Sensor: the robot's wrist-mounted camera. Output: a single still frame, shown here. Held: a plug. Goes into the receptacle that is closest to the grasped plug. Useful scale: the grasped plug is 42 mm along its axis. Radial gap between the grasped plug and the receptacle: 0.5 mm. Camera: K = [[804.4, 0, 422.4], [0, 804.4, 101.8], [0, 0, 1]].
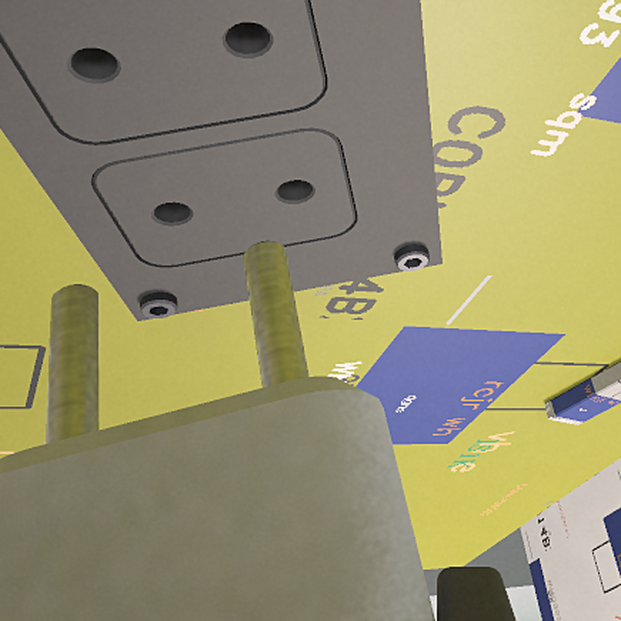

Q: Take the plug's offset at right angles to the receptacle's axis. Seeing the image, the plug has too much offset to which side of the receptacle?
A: The right
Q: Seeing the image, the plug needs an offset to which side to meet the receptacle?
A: The left
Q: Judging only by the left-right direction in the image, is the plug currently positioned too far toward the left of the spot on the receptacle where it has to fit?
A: No
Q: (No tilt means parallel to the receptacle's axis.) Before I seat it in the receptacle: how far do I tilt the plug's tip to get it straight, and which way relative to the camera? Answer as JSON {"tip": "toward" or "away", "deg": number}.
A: {"tip": "toward", "deg": 2}
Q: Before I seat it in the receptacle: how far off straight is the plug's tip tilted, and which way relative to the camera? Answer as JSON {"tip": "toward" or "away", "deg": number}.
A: {"tip": "away", "deg": 2}
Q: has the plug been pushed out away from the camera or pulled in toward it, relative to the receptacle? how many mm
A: pushed out away from the camera, 2.9 mm
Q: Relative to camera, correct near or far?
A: Near
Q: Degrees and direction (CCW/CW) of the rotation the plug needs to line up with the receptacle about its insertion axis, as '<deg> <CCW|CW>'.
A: 4 CCW
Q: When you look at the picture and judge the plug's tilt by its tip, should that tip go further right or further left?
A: The tip should go further right.
